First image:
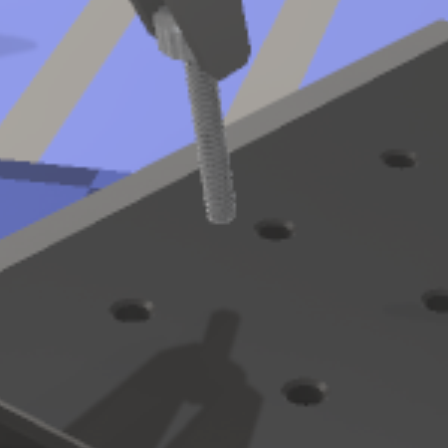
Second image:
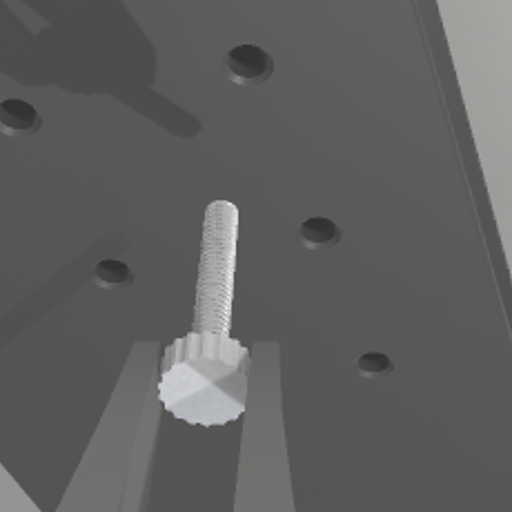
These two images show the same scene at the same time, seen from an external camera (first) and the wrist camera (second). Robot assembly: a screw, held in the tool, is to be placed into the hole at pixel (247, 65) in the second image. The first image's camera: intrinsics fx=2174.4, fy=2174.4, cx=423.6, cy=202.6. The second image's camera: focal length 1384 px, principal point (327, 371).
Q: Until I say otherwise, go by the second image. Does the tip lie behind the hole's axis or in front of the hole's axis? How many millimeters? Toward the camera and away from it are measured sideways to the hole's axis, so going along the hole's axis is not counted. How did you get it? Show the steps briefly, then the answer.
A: The second image: tip at (222, 212), hole at (247, 65)
The first image: tip at (222, 216), hole at (132, 310)
Let g be the gap along the axis, d the offset away from the second image's camera, and s the offset to the right in the second image
s ≈ -2.0 mm
In the second image it looks 17.0 mm out along the axis: 0.64 g + 0.77 d + 0.01 s = 17.0
In the first image it looks 11.7 mm across the axis (right is positive): 0.9 d - 0.43 s = 11.7
Solving: g = 12.1 mm, d = 12.0 mm
=> 12.0 mm behind
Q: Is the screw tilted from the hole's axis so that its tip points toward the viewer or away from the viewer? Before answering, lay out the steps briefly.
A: Tip at (222, 212)
30 mm back along its center line: (205, 390)
If it were straight, that would be at (209, 421)
The difference has a component of 27.5 px toward the viewer
At about 5.79 px/mm, that's 27.5 / 5.79 = 4.7 mm
Its tail end leans asin(4.7 / 30) = 9° that way, so its tip points away from the viewer
=> away
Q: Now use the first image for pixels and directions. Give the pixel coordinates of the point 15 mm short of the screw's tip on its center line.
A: (207, 118)
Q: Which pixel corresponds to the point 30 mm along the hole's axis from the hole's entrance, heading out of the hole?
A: (130, 104)
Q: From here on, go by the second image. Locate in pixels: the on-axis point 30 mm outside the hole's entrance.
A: (237, 257)
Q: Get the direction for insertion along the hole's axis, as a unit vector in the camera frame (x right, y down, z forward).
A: [0.00, -0.79, 0.61]
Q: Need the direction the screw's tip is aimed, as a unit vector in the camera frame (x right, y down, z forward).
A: [0.00, -0.68, 0.73]
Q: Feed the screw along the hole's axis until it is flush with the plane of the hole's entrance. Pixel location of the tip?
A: (226, 141)
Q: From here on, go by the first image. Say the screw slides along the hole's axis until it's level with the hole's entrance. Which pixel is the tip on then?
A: (221, 295)
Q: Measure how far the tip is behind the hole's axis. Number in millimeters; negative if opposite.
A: 3.6
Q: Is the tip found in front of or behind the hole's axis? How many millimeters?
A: 3.6 mm behind
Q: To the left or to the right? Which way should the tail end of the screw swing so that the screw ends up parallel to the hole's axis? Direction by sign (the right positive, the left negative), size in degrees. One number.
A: 8
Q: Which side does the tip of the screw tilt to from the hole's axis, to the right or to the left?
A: right
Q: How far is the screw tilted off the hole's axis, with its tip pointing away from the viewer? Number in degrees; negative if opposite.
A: 5
